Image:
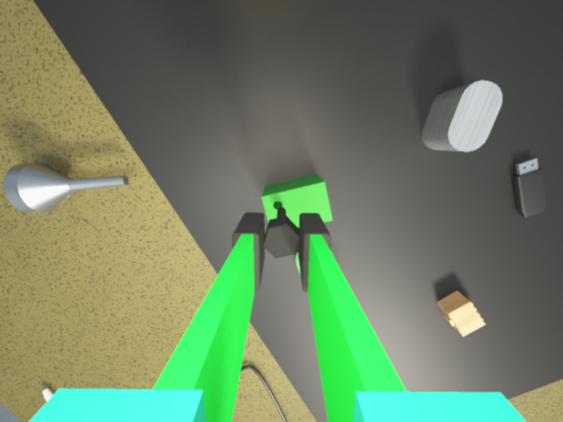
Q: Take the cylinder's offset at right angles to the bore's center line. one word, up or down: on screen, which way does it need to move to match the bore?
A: up
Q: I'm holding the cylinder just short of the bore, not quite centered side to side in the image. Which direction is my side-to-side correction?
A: Leftward.
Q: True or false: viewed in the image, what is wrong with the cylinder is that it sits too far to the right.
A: True
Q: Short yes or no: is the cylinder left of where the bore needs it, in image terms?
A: No
